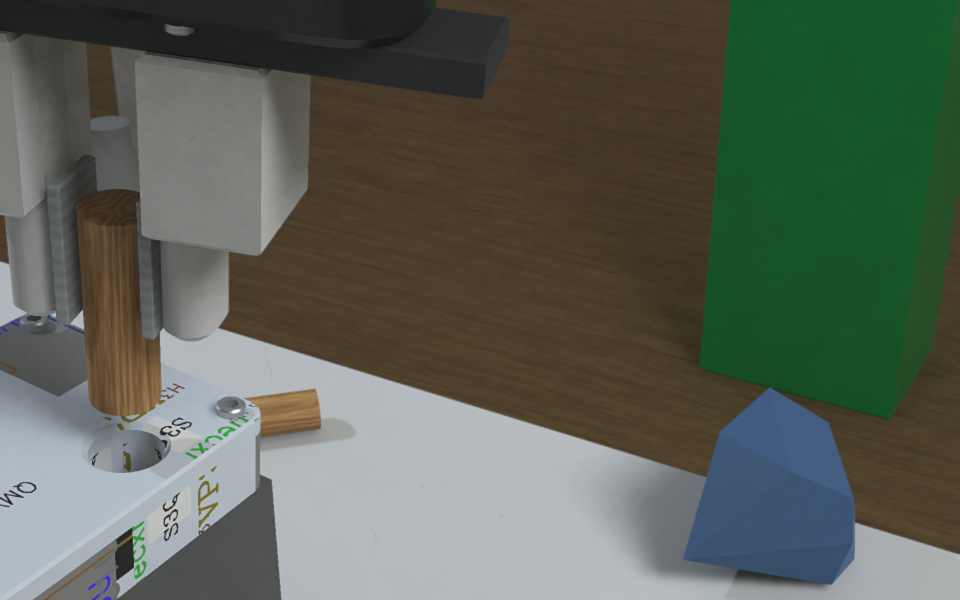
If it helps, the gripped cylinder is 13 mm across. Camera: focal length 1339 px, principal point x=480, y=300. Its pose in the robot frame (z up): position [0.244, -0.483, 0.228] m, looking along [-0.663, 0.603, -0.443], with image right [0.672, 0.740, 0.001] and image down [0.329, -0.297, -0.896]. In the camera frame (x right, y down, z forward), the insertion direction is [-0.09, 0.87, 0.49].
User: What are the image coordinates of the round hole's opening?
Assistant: x=126, y=446

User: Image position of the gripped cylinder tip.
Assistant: x=125, y=394

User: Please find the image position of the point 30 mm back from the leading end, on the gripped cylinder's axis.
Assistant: x=118, y=253

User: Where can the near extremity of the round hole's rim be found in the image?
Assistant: x=127, y=468

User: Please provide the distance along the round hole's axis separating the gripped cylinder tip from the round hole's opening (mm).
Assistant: 8.7 mm

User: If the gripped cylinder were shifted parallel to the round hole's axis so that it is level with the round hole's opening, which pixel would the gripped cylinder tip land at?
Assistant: x=127, y=433

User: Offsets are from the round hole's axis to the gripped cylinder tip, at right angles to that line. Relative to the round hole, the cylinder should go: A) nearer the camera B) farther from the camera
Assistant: A

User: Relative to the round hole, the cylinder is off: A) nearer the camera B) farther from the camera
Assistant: B

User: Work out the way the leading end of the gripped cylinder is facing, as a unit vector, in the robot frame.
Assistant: [-0.14, 0.00, -0.99]

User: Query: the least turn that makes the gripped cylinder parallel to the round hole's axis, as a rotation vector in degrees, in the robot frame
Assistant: [-1, -3, 0]

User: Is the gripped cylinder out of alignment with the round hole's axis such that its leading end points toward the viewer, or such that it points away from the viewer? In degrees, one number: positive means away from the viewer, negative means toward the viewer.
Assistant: 3

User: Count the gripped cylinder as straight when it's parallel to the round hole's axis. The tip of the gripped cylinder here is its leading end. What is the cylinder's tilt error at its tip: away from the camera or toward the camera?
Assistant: The tip is off by 3° away from the camera.

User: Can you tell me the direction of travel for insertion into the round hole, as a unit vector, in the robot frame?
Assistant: [-0.09, -0.03, -1.00]

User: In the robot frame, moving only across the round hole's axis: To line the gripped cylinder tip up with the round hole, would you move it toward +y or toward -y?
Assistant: -y
